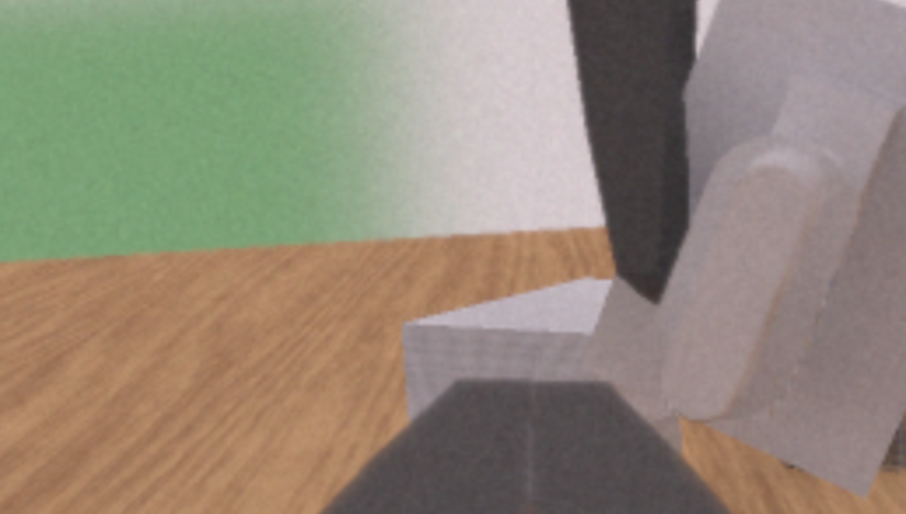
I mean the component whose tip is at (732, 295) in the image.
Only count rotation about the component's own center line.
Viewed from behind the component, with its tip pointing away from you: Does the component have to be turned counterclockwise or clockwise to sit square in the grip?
Clockwise

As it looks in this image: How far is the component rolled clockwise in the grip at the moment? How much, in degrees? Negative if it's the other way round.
24.8

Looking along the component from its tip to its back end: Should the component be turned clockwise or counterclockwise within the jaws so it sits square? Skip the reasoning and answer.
Counterclockwise

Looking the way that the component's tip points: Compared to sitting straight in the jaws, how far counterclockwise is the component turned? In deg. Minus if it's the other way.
24.8
